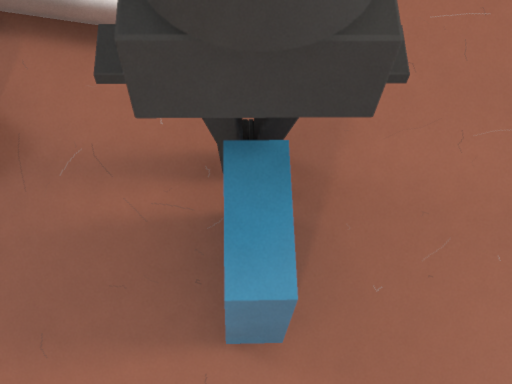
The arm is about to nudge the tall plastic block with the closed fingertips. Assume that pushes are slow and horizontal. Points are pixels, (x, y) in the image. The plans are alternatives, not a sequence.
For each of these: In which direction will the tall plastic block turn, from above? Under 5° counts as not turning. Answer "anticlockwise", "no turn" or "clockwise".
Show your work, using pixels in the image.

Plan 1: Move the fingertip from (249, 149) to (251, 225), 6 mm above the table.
Center of mass: (255, 249)
The line of the push goes through the center of mass.
That leaves almost no lever to turn it.
Answer: no turn

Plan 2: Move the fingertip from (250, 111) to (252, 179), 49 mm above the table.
Center of mass: (255, 249)
Looking along the push, its line passes 1 mm right of the center of mass.
That leaves almost no lever to turn it.
Answer: no turn
